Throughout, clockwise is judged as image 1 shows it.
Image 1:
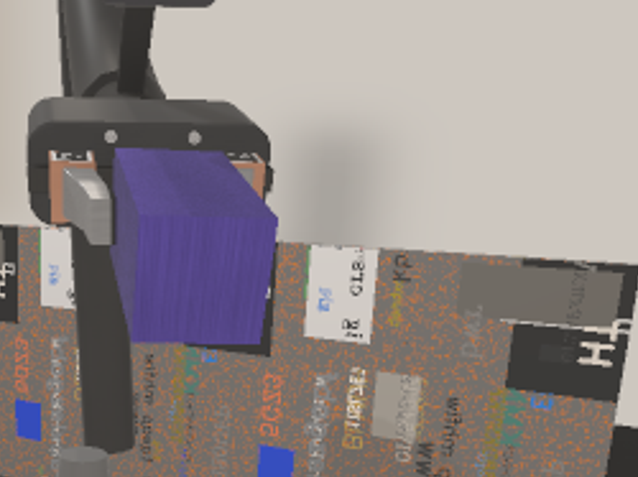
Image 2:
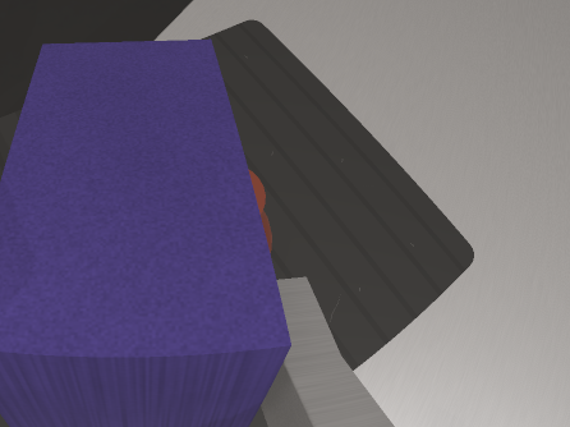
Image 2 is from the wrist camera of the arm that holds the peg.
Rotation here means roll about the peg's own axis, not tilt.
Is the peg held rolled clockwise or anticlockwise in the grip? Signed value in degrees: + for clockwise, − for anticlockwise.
+2.0
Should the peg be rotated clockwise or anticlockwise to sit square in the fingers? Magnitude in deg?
anticlockwise, 2.0°
